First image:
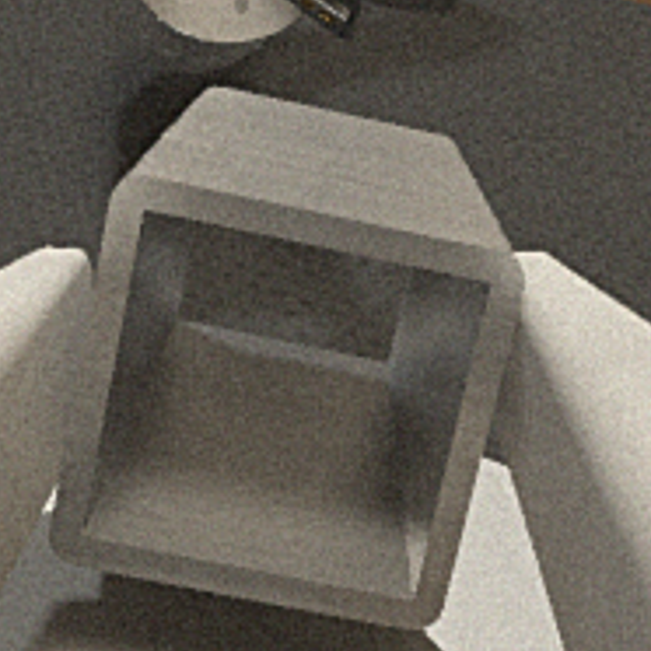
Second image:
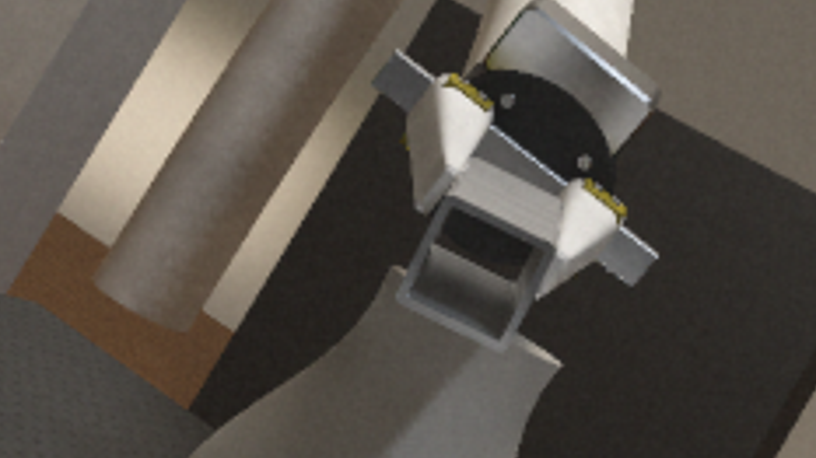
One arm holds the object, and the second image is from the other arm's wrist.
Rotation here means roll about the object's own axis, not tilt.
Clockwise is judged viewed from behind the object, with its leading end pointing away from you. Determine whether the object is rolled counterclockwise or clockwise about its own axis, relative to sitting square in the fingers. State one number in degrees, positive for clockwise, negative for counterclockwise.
12

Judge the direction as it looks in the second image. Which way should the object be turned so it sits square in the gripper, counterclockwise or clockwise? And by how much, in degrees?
clockwise, 12°

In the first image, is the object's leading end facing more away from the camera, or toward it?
away

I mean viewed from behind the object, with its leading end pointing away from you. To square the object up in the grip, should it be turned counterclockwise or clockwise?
counterclockwise
